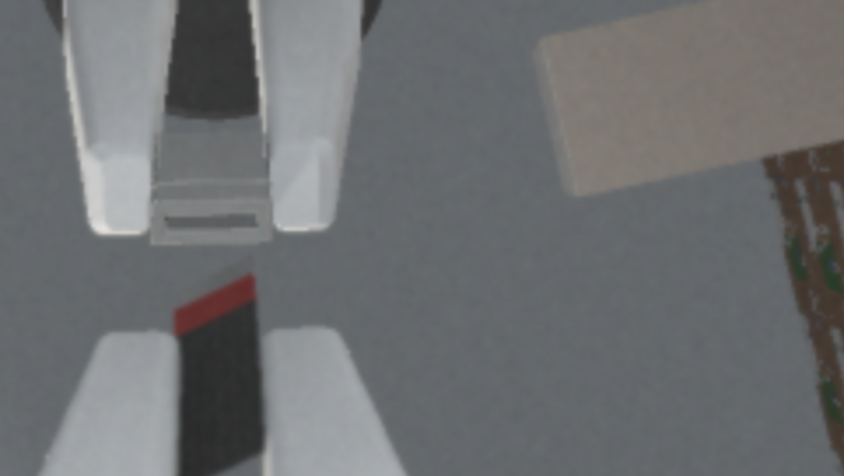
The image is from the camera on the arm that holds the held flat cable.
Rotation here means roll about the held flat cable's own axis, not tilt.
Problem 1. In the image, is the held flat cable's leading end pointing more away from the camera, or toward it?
Away
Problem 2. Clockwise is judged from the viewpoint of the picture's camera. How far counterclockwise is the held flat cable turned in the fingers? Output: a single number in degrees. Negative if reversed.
26
